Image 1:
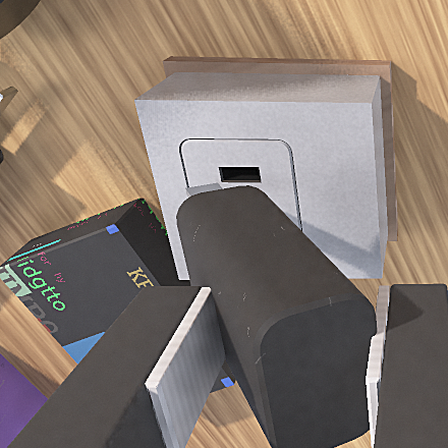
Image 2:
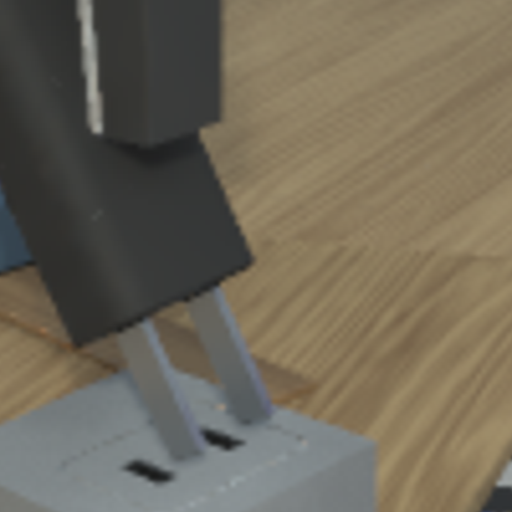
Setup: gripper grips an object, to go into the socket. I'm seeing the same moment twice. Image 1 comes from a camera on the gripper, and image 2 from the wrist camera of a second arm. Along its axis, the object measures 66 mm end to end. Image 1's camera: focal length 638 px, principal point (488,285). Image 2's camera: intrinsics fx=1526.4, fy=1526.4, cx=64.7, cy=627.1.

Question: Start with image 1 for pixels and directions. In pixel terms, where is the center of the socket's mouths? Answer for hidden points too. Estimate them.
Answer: (245,202)
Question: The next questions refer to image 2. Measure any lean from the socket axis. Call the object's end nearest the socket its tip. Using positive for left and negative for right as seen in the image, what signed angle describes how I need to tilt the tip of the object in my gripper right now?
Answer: 21°
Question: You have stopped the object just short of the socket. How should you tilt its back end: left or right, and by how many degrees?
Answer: Right, 21°
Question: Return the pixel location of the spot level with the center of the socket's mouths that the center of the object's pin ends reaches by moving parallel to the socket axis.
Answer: (226,465)
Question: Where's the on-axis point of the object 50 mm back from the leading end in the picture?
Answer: (63,82)
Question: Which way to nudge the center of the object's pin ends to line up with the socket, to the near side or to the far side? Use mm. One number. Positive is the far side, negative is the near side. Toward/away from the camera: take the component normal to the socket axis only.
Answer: 4
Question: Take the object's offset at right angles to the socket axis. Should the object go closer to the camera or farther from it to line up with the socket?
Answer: Farther
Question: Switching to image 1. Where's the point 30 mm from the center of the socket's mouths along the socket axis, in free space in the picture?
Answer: (202,272)
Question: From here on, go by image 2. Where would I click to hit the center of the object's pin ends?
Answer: (225,438)
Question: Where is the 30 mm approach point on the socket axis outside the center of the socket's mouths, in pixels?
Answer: (168,240)
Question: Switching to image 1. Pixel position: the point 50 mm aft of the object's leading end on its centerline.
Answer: (286,327)
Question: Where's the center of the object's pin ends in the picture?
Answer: (207,216)
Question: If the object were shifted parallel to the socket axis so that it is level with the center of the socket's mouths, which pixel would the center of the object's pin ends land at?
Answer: (213,209)
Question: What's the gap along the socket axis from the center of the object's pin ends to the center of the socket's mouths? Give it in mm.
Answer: 4 mm
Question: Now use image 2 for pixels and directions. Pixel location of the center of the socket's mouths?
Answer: (183,454)
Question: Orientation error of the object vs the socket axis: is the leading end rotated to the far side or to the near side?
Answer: Near side
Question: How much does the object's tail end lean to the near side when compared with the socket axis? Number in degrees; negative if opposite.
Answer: -21
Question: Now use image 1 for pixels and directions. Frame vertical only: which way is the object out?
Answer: Toward the bottom
